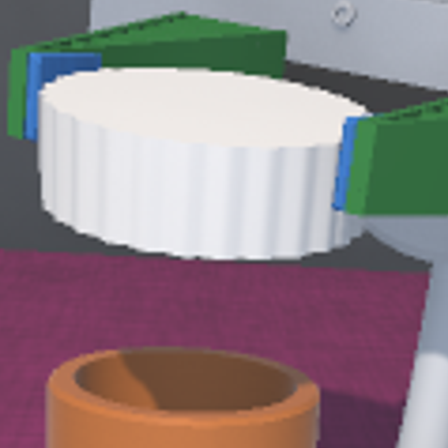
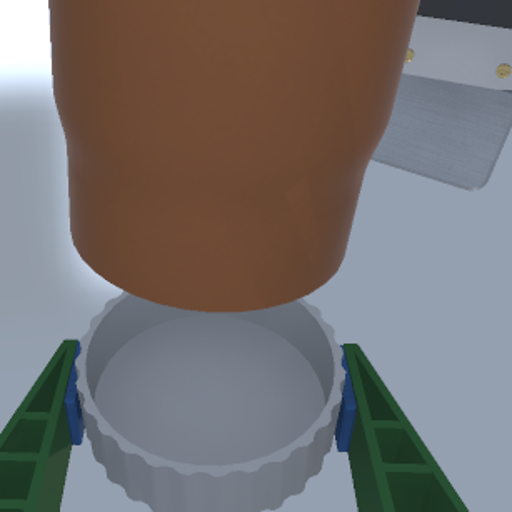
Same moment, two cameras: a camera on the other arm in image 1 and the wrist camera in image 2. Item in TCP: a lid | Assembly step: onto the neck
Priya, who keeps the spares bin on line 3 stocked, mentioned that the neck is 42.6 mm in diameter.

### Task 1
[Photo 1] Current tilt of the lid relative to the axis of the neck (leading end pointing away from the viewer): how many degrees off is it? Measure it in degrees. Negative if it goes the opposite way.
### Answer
+8
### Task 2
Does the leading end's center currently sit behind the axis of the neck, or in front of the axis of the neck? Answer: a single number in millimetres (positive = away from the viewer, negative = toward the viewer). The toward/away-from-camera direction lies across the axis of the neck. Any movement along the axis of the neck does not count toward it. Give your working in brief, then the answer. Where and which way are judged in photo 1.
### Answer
Photo 1: leading end at (206, 206), neck at (186, 379)
Photo 2: leading end at (208, 356), neck at (207, 229)
Let g be the gap along the axis, d the offset away from photo 1's camera, and s the offset to the right in photo 1
s ≈ 2.0 mm
In photo 1 it looks 26.0 mm out along the axis: 0.96 g + 0.27 d = 26.0
In photo 2 it looks 2.4 mm across the axis (right is positive): -0.44 d + 0.9 s = 2.4
Solving: g = 27.5 mm, d = -1.4 mm
So: -1.4
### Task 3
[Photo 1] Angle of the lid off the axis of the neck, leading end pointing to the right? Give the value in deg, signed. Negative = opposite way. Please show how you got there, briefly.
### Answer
Leading end at (206, 206)
10 mm back along its center line: (210, 139)
If it were straight, that would be at (209, 137)
The difference has a component of 0.9 px to the right
At about 6.89 px/mm, that's 0.9 / 6.89 = 0.1 mm
Its tail end leans asin(0.1 / 10) = 1° that way, so its leading end points to the left
So: -1
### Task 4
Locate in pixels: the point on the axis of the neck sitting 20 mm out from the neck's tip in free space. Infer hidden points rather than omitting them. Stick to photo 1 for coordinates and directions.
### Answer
(191, 253)
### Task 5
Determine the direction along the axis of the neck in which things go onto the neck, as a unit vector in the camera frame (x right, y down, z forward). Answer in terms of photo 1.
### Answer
[-0.08, 0.94, 0.34]
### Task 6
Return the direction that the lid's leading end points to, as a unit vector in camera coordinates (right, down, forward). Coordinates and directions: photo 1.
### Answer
[-0.11, 0.88, 0.47]
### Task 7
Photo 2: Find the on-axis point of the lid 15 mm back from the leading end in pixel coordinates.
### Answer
(208, 406)
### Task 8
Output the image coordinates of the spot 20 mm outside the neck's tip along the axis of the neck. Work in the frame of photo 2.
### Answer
(197, 325)
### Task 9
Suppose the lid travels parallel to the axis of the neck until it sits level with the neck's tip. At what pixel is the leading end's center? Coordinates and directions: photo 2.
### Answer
(222, 228)
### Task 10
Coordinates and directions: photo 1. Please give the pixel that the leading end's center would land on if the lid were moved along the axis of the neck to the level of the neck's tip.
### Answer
(199, 383)
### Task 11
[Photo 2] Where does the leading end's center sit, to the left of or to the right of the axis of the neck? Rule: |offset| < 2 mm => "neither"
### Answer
Right
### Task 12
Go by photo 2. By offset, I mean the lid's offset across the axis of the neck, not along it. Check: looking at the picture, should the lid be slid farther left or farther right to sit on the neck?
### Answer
Farther left
